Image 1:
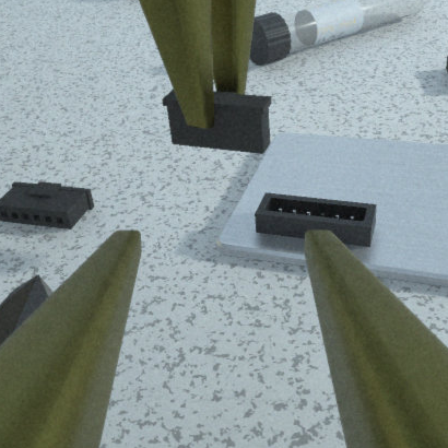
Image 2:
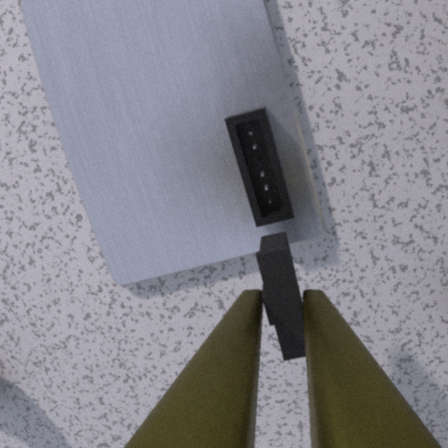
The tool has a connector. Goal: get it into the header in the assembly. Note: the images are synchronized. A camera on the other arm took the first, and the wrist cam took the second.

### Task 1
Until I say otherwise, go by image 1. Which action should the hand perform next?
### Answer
Turn the connector 2 degrees anticlockwise, as seen from its tail end. Move the connector 26.2 mm to the right and 7.8 mm nearer to the camera. Then slide it straight in.

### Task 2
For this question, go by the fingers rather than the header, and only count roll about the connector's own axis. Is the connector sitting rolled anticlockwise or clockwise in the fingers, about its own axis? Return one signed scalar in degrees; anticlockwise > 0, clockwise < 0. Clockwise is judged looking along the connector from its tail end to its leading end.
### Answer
+13
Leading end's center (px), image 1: [220, 144]
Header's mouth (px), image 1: [315, 209]
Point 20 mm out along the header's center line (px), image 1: [314, 147]
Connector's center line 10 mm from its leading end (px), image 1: [217, 112]
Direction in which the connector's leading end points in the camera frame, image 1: [0.09, 0.85, 0.51]
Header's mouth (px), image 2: [260, 169]
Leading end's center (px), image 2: [285, 282]
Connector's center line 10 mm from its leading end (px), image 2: [285, 299]
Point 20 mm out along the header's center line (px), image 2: [256, 186]
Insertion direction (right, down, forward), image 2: [0.00, -0.37, 0.93]
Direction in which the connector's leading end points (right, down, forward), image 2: [0.00, -0.37, 0.93]
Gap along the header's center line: 18.8 mm
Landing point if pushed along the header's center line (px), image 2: [285, 255]
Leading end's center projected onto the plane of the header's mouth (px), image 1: [225, 199]

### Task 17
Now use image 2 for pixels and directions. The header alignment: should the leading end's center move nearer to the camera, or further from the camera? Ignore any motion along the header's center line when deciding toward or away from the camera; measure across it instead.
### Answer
Nearer

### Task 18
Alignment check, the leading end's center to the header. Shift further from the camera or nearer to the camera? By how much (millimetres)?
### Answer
Nearer, 25.7 mm
